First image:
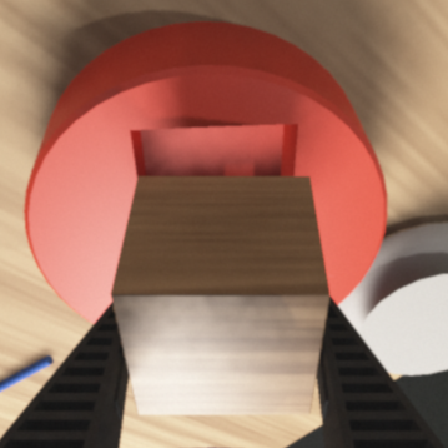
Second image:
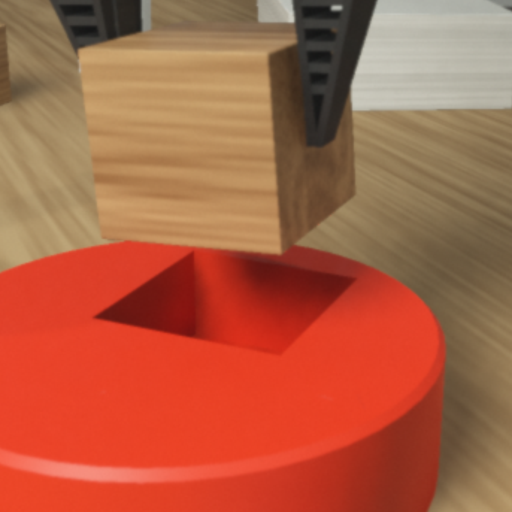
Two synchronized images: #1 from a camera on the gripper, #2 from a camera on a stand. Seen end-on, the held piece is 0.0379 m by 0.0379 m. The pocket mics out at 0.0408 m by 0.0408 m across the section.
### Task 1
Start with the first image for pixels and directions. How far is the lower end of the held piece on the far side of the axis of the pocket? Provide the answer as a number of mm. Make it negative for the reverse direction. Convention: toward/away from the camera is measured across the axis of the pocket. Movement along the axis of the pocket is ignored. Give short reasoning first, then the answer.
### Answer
The first image: leading end at (225, 241), pocket at (216, 196)
The second image: leading end at (235, 216), pocket at (232, 297)
Let g be the gap along the axis, d the offset away from the first image's camera, and s the offset to the right in the first image
s ≈ 1.1 mm
In the first image it looks 11.0 mm out along the axis: 0.58 g + 0.81 d - 0.01 s = 11.0
In the second image it looks 16.3 mm out along the axis: 0.92 g - 0.37 d - 0.17 s = 16.3
Solving: g = 18.2 mm, d = 0.6 mm
So: +0.6
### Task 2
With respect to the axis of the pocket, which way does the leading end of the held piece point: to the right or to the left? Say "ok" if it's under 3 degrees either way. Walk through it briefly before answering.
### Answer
Leading end at (225, 241)
30 mm back along its center line: (222, 336)
If it were straight, that would be at (233, 336)
The difference has a component of 10.9 px to the left
At about 4.89 px/mm, that's 10.9 / 4.89 = 2.2 mm
Its tail end leans asin(2.2 / 30) = 4° that way, so its leading end points to the right
So: Right
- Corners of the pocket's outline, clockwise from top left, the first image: (129, 130), (298, 123), (287, 250), (148, 257)
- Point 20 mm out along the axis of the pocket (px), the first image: (220, 245)
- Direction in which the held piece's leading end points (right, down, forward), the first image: [0.00, -0.69, 0.72]
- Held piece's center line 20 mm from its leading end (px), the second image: (227, 119)
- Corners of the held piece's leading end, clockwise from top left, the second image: (101, 239), (198, 184), (356, 195), (281, 255)
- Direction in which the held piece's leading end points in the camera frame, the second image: [0.03, 0.95, 0.31]
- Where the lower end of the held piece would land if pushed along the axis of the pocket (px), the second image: (236, 298)
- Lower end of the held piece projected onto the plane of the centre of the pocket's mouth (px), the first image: (221, 197)
